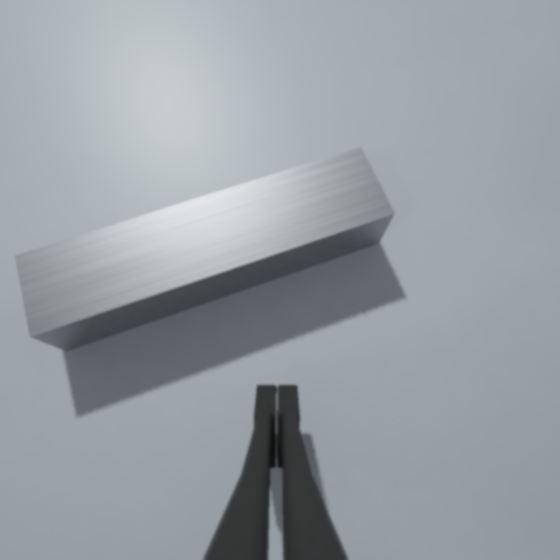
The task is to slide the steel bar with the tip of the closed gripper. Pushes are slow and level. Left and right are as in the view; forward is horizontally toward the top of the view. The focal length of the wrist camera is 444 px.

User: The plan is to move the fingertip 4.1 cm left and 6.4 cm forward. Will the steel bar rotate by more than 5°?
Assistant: Yes
